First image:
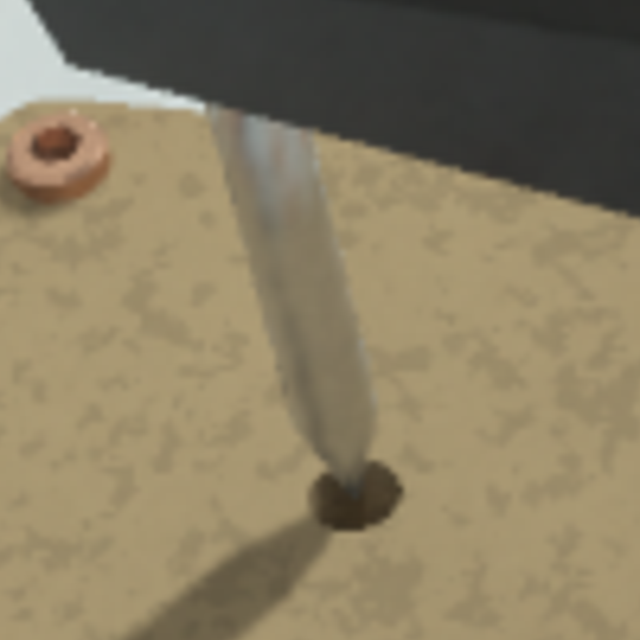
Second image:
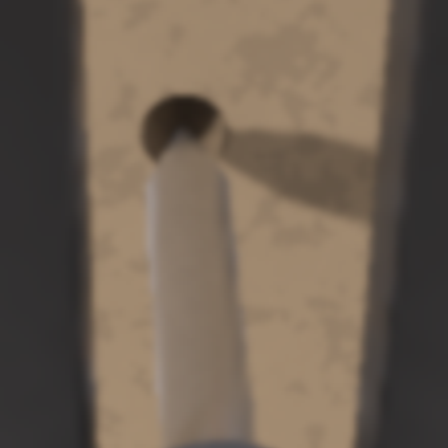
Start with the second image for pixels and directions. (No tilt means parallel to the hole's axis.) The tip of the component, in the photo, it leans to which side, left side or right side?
left

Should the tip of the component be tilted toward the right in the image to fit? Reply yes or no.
yes
